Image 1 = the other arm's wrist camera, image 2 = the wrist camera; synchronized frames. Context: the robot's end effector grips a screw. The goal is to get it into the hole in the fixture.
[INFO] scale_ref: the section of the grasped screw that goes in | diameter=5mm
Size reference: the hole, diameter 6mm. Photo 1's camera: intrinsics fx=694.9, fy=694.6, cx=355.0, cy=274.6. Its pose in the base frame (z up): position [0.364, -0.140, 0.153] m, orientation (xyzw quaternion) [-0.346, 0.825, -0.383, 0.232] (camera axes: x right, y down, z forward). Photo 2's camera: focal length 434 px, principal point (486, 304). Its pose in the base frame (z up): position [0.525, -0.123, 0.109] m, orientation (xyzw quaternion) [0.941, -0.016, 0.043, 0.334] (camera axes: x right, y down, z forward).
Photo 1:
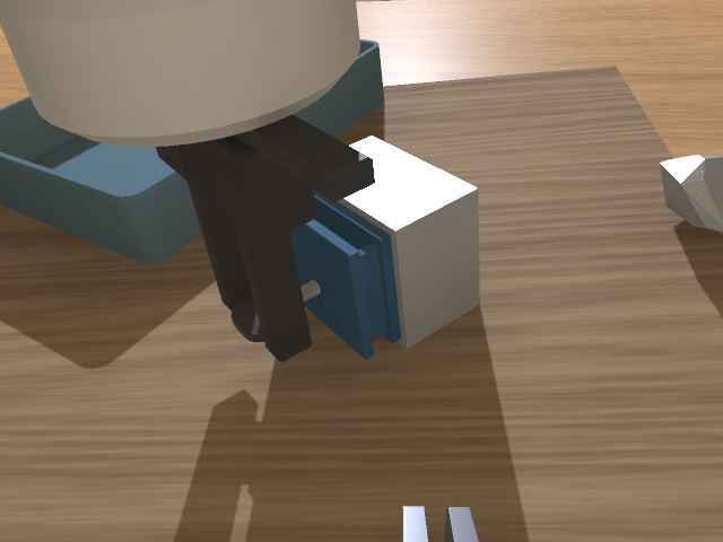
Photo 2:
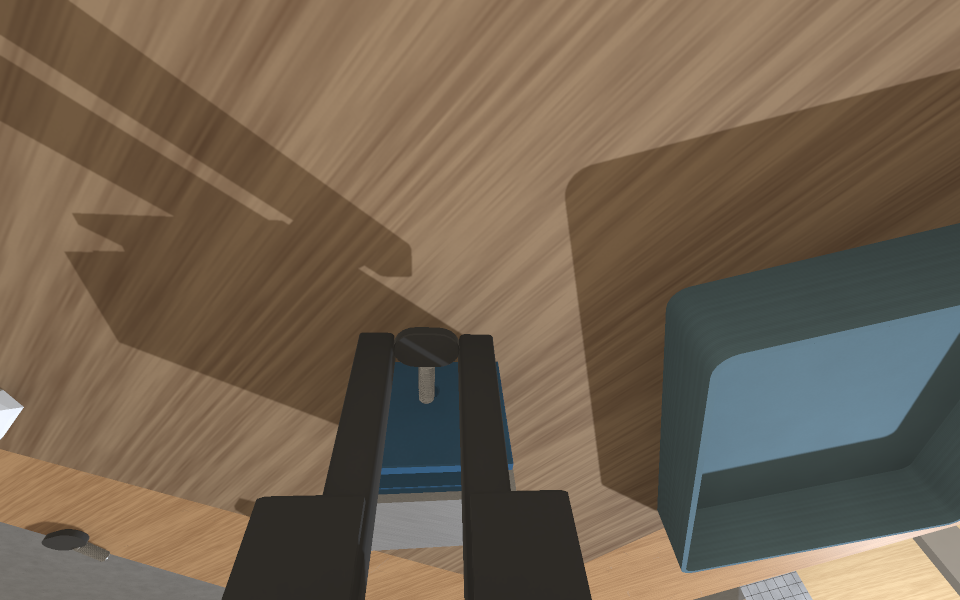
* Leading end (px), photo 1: (316, 286)
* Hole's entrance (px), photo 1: (317, 293)
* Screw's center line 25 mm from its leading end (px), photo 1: (248, 323)
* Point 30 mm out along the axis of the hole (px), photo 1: (235, 336)
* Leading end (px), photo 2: (426, 398)
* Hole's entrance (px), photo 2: (429, 390)
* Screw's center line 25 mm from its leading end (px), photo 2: (426, 339)
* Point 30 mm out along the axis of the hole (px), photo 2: (430, 320)
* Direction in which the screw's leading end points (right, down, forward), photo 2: [-0.09, 0.79, 0.61]
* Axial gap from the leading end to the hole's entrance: 0.2 mm
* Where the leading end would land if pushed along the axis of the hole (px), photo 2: (426, 398)
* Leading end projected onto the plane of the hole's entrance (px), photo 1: (316, 286)

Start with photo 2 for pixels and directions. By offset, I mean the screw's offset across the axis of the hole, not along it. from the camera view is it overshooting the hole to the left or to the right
to the left

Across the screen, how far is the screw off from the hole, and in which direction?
0.8 mm to the left

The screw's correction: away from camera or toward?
Away from the camera.

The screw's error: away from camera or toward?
Toward the camera.
